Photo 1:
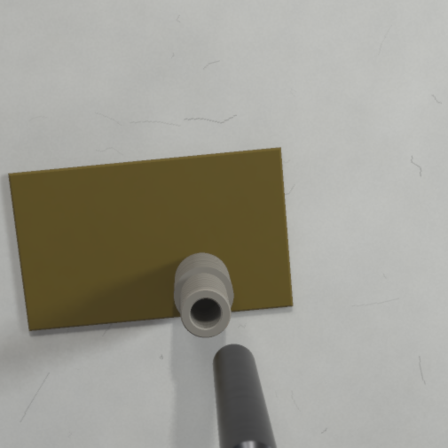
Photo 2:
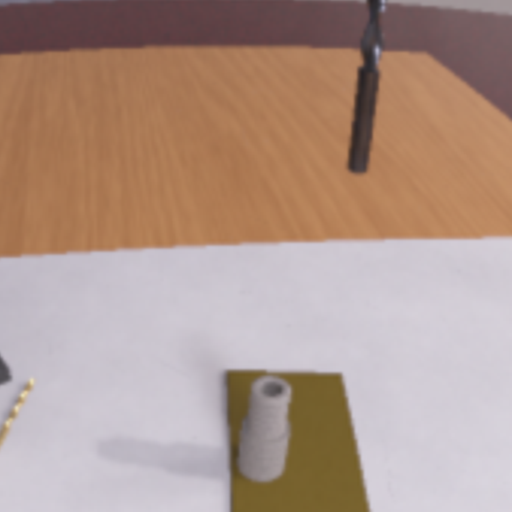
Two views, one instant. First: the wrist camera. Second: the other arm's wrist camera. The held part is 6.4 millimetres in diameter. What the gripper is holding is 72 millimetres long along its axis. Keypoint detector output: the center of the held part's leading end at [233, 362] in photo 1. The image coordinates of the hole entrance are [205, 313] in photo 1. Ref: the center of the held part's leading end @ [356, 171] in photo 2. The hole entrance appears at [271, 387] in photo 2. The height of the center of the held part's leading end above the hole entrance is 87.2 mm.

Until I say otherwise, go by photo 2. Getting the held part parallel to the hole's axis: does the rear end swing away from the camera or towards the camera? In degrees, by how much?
0.6° towards
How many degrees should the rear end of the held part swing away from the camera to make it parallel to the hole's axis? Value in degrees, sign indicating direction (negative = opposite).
-0.6
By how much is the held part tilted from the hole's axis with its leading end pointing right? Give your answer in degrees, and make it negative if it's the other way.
0.0
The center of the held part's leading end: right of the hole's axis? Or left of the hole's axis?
right
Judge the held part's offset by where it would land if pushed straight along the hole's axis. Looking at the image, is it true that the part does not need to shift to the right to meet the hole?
Yes
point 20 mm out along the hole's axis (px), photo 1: [208, 337]
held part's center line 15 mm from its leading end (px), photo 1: [240, 404]
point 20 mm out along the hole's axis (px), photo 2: [276, 343]
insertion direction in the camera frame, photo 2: [0.02, 0.78, 0.63]
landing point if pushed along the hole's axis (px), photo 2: [321, 395]
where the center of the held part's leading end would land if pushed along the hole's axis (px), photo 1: [211, 248]
